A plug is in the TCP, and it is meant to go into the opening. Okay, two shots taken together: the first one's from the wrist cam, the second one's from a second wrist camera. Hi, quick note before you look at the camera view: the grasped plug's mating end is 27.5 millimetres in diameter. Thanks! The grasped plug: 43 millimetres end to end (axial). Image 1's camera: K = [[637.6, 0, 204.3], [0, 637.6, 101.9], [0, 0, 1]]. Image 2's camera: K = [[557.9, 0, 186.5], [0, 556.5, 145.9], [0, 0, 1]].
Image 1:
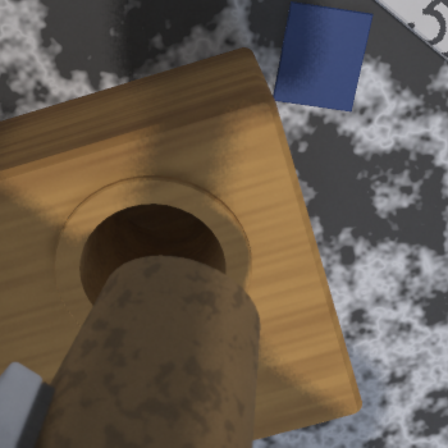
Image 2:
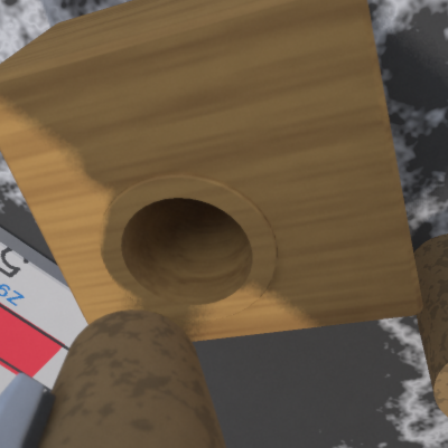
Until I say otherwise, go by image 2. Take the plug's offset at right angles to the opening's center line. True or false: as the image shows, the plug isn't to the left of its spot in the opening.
False

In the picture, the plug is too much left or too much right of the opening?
Too much left

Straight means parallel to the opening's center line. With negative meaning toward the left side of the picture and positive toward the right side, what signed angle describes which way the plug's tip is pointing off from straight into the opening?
-8°

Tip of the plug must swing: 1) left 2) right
2

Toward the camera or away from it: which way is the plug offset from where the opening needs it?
Away

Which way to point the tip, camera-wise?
Toward the camera.
